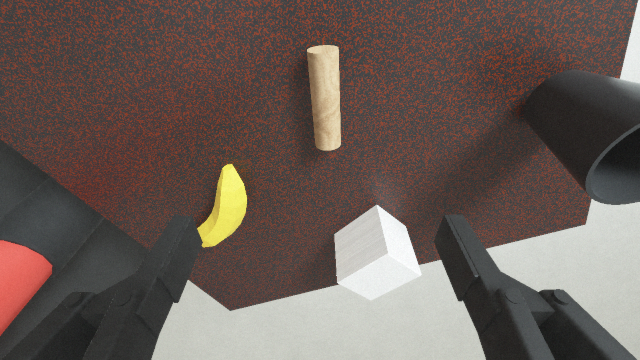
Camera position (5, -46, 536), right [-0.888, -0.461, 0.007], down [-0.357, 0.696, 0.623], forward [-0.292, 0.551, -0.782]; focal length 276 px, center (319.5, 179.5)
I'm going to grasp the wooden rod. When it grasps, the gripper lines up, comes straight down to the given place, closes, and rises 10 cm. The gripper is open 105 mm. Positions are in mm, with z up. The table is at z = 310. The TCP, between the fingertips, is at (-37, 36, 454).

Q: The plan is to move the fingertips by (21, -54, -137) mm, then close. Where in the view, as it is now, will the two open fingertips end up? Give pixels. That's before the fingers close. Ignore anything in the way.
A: (250, 23) and (401, 23)

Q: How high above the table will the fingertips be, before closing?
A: 8 mm

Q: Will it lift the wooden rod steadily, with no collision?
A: No.

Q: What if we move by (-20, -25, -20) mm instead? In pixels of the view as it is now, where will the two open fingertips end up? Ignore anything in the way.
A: (269, 176) and (494, 175)

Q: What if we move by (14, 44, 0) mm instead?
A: (150, 271) and (357, 270)

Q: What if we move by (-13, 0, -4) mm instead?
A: (228, 231) and (456, 230)

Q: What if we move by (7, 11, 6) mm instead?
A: (171, 251) and (412, 249)

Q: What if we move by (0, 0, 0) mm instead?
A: (197, 229) and (437, 228)

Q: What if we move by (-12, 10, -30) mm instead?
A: (234, 205) and (423, 204)
